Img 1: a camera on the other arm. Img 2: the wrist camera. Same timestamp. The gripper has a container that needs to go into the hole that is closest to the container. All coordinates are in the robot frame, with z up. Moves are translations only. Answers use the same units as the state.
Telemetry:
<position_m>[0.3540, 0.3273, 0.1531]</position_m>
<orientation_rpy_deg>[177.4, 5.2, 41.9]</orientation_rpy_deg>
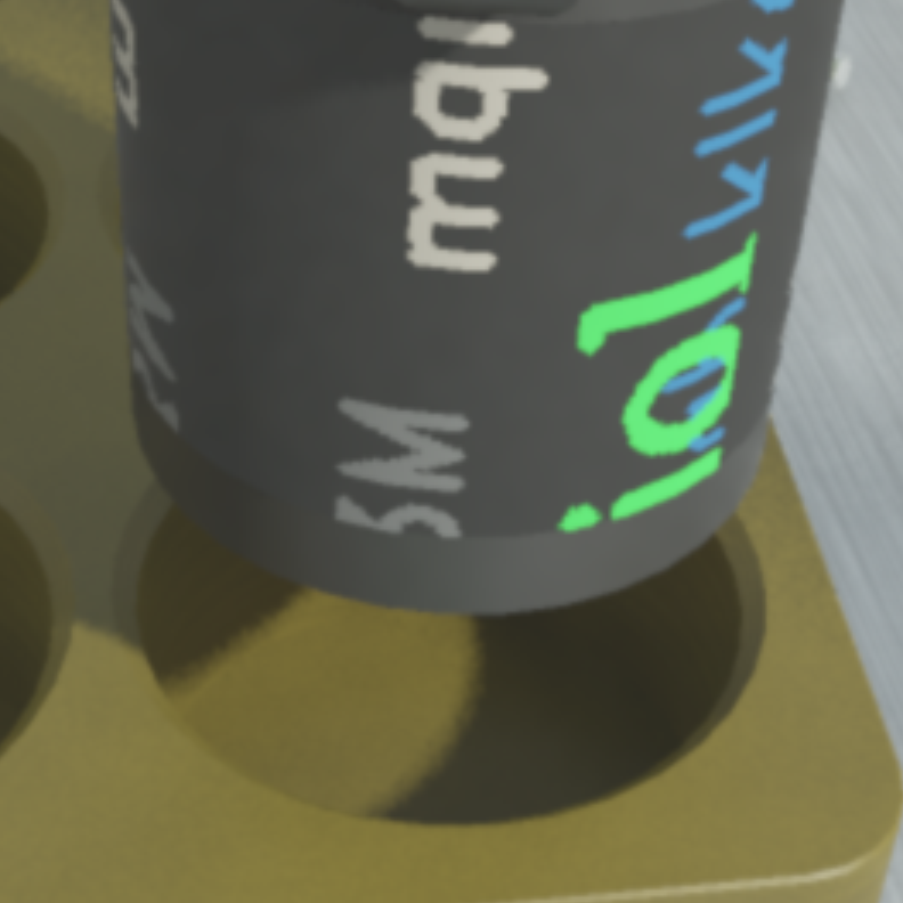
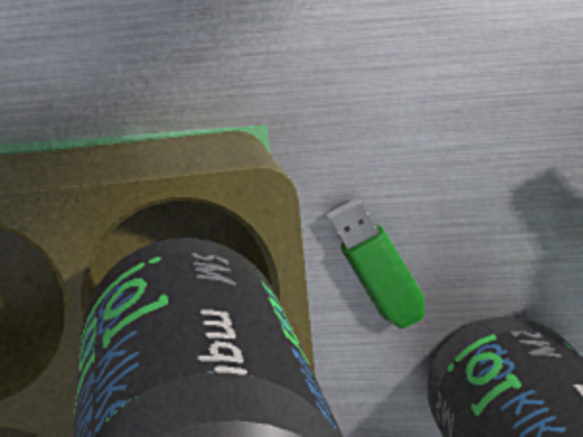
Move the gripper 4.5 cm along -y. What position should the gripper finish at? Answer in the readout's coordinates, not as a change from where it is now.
[0.3540, 0.2823, 0.1531]
